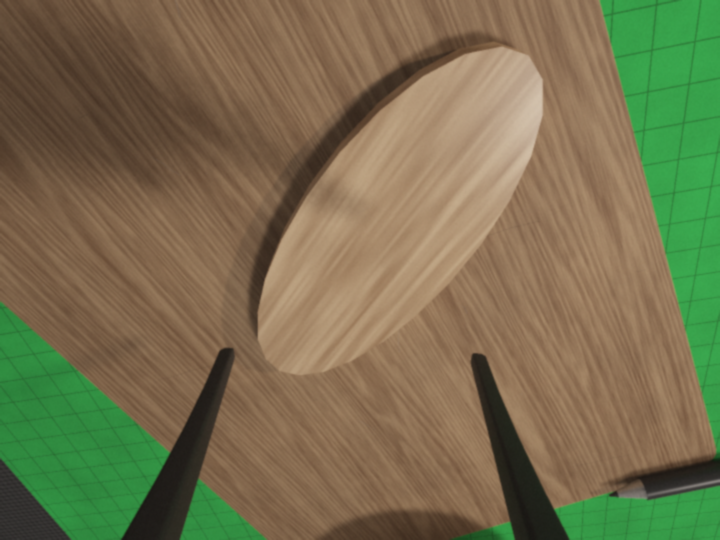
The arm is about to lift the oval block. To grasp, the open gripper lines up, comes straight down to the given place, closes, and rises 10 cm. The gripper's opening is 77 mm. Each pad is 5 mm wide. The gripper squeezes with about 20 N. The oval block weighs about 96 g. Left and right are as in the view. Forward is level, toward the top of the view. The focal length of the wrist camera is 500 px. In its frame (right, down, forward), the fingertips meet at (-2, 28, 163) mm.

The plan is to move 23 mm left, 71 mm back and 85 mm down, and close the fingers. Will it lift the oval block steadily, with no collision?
No
